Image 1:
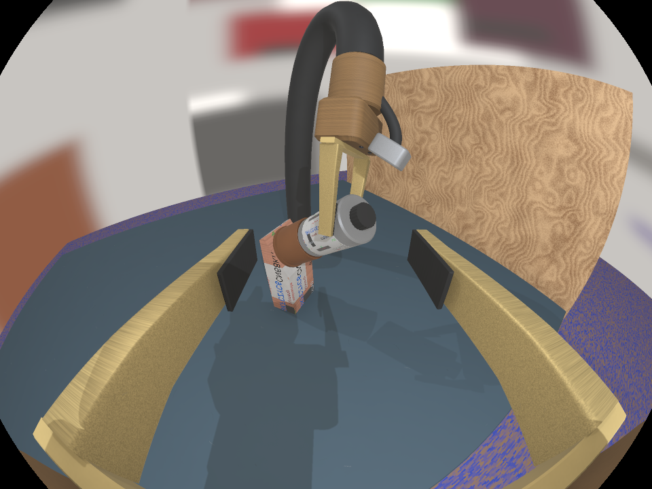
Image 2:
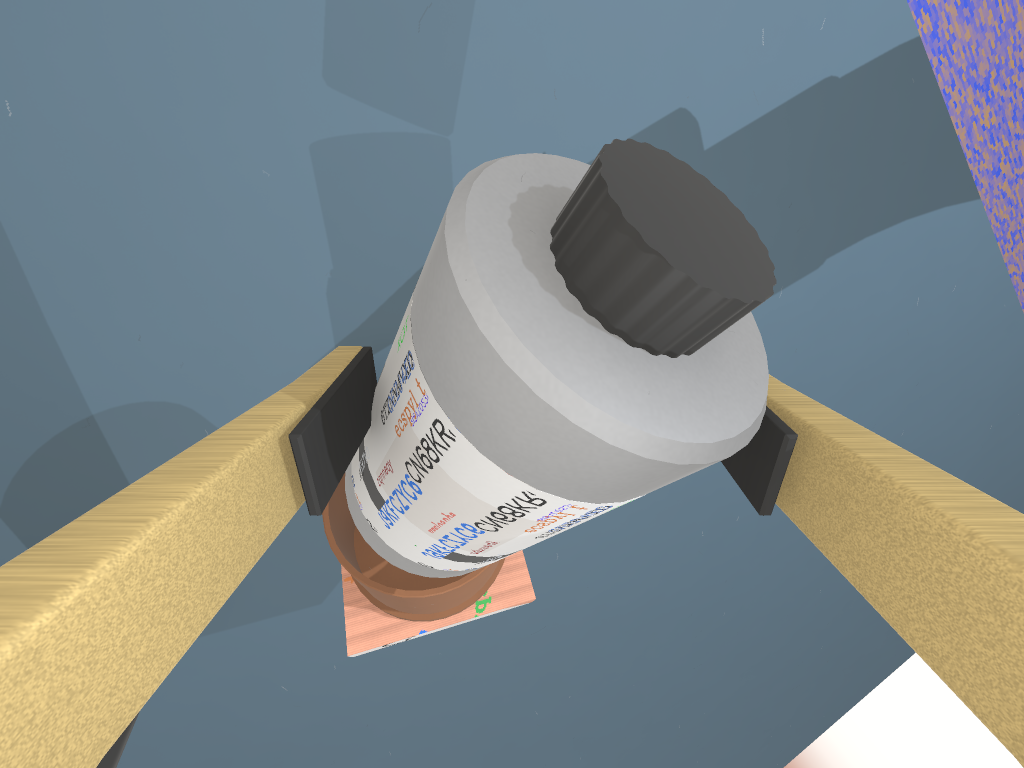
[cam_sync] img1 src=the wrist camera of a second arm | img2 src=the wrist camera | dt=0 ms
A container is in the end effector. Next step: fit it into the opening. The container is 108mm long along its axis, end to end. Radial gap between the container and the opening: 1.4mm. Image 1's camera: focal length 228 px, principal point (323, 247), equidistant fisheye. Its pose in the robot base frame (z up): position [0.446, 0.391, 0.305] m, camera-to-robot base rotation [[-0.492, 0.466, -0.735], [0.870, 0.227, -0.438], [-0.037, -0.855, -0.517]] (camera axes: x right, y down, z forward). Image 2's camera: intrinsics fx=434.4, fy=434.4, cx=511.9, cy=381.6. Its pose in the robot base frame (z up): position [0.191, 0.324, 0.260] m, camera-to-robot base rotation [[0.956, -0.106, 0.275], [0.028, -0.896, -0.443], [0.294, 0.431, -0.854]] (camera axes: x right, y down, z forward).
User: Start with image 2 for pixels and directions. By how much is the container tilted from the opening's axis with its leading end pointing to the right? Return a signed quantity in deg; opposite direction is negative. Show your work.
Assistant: Leading end at (440, 480)
50 mm back along its center line: (506, 410)
If it were straight, that would be at (436, 398)
The difference has a component of 68.7 px to the right
At about 4.4 px/mm, that's 68.7 / 4.4 = 15.6 mm
Its back end leans asin(15.6 / 50) = 18° that way, so its leading end points to the left
=> -18
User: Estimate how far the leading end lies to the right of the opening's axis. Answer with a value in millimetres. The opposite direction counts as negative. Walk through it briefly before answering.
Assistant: Leading end at (440, 480), opening at (424, 491)
Gap along the axis ≈ 9.9 mm
Pushed straight in, it lands at (441, 490)
Its miss has a component of 17.1 px to the right
Scale that way ≈ 3.04 px/mm
Offset = 17.1 / 3.04 = 5.6 mm
=> 5.6
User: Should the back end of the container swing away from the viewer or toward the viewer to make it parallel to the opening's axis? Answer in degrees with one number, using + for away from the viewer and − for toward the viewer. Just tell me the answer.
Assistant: 4
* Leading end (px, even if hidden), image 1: (315, 236)
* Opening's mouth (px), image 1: (312, 237)
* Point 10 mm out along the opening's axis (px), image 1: (317, 235)
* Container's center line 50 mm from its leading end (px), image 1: (335, 228)
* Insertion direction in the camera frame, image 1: [-0.76, 0.26, 0.60]
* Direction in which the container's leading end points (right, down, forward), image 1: [-0.54, 0.18, 0.82]
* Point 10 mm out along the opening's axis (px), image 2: (422, 480)
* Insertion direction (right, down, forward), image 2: [-0.12, 0.55, 0.83]
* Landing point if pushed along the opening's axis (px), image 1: (310, 238)
